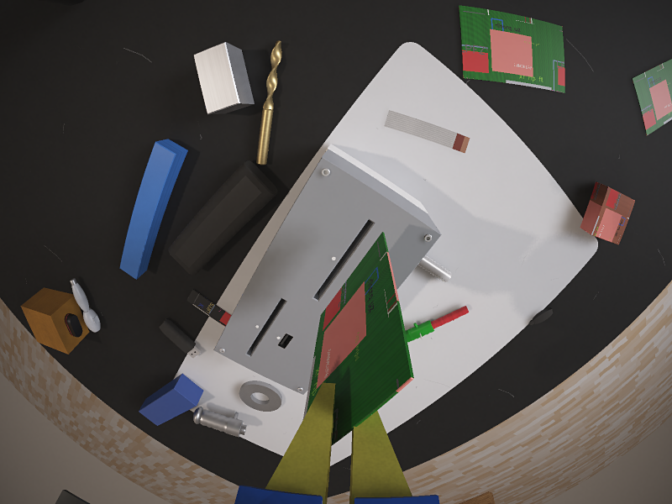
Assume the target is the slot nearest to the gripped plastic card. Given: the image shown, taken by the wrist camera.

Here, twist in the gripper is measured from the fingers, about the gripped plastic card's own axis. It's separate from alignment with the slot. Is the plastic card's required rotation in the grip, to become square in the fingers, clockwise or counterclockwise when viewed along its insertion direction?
Counterclockwise
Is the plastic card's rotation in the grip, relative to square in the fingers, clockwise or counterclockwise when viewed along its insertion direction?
Clockwise
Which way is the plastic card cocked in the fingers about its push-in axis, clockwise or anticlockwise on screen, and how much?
clockwise, 31.0°
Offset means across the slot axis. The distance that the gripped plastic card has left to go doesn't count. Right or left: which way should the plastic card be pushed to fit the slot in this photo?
It should be pushed to the left.
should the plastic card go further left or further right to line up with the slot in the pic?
further left
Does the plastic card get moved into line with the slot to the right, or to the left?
left
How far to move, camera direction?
3.7 mm away from the camera.
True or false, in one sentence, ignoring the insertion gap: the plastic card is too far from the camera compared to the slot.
False, it is not too far from the camera.
